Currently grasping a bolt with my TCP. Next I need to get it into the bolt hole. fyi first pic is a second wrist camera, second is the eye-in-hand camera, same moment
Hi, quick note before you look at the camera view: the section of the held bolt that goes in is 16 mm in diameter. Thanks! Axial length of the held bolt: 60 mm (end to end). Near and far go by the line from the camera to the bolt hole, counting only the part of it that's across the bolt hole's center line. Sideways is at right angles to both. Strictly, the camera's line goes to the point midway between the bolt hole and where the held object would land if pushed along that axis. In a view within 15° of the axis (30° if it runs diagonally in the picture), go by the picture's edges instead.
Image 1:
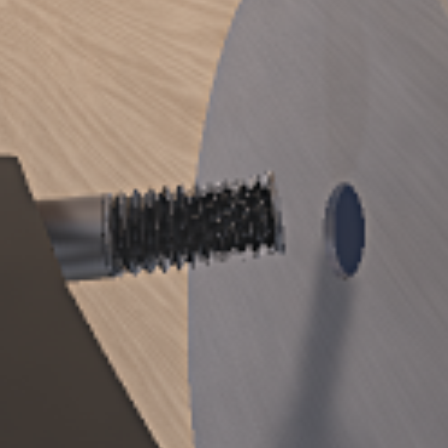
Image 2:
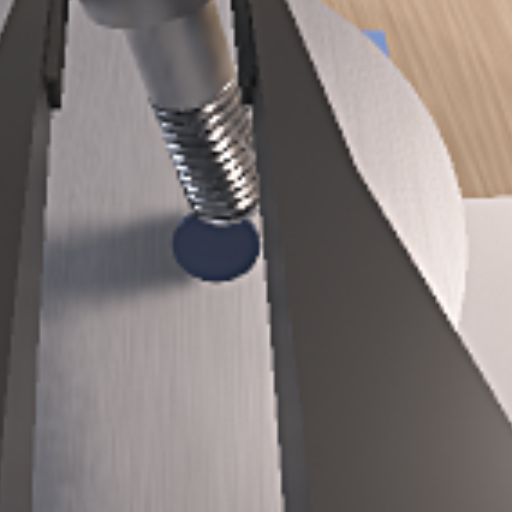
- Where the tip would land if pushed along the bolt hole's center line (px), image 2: [228, 224]
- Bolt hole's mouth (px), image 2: [216, 243]
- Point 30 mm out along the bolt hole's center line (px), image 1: [172, 243]
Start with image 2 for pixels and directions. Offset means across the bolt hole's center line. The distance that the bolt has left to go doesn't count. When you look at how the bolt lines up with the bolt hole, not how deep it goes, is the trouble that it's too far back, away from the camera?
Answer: Yes
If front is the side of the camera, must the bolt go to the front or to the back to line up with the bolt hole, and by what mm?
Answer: To the front, 4 mm.
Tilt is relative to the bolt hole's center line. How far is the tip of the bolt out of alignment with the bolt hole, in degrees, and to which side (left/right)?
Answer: 17 degrees, right
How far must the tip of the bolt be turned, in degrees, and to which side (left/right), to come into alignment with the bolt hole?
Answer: 17 degrees, left
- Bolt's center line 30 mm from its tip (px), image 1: [104, 236]
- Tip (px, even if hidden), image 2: [231, 195]
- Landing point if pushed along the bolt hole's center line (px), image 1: [337, 207]
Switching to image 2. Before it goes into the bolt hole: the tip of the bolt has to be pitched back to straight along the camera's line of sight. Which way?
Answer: Away from the lens
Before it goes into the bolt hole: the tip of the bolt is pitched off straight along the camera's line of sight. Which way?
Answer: Toward the lens
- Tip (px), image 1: [279, 212]
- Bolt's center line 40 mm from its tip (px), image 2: [172, 25]
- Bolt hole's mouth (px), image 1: [343, 231]
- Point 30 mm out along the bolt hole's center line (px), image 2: [222, 154]
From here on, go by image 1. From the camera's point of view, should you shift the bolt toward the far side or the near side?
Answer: The near side
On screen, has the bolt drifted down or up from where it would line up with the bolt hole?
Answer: Up
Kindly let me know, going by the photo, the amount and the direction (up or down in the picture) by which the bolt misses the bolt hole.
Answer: Up, 4 mm
